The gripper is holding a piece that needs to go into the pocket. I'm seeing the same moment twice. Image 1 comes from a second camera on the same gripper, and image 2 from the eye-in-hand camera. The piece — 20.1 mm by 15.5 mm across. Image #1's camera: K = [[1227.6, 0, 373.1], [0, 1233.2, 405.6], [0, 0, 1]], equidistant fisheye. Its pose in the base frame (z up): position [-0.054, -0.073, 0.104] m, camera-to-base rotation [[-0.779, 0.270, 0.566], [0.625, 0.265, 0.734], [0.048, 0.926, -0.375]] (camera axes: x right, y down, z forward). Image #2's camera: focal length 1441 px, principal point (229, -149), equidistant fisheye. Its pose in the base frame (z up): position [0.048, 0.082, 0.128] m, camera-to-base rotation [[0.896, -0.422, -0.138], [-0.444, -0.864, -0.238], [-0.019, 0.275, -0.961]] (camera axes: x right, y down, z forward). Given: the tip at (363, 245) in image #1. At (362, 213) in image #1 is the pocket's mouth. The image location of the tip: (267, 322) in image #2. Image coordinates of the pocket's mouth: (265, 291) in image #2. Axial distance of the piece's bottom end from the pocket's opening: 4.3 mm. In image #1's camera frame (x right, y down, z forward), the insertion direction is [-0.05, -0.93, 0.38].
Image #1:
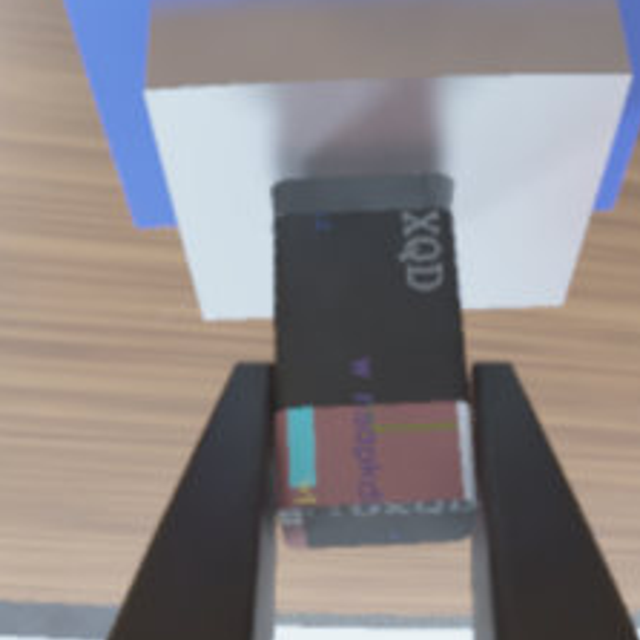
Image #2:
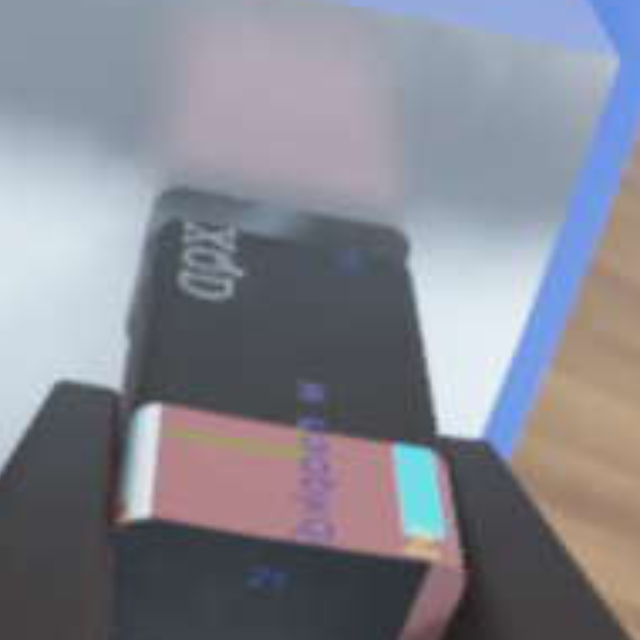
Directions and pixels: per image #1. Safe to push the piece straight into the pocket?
Yes. It's lined up and straight, so slide it straight in.
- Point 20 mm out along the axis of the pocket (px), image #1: (370, 372)
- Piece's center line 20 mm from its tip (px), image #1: (371, 409)
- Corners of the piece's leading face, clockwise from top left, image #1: (270, 214), (455, 207), (446, 274), (279, 281)
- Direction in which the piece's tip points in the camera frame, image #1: [-0.05, -0.93, 0.37]
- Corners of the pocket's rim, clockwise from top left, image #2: (158, 180), (418, 231), (364, 391), (119, 345)
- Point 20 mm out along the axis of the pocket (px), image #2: (266, 450)
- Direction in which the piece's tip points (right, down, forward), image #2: [0.02, -0.27, 0.96]
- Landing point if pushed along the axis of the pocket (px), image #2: (267, 292)
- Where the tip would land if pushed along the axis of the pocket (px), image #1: (361, 213)
